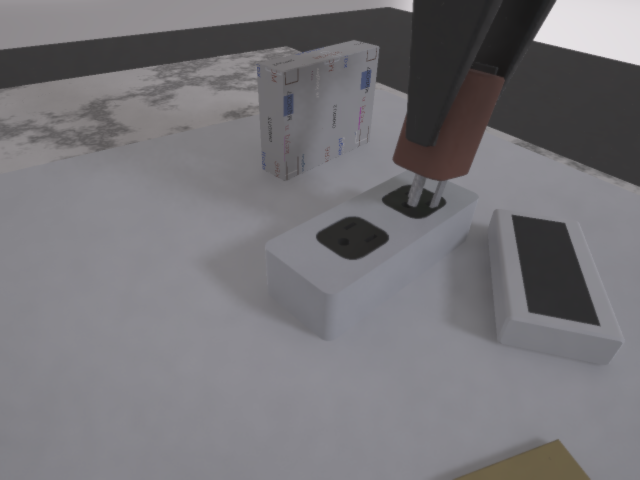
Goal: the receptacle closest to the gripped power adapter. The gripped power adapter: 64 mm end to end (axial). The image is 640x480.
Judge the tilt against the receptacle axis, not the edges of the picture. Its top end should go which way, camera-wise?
Toward the camera.
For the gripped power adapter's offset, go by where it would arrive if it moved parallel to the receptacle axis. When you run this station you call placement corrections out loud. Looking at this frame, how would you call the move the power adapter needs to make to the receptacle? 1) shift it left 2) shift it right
1
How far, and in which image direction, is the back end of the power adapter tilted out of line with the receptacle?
8° to the right
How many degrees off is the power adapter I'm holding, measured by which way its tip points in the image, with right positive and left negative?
-8°
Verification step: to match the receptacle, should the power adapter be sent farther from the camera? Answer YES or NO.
YES
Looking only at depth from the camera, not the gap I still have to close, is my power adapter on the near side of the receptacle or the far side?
It's on the near side.
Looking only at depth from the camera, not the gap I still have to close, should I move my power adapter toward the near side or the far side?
Toward the far side.
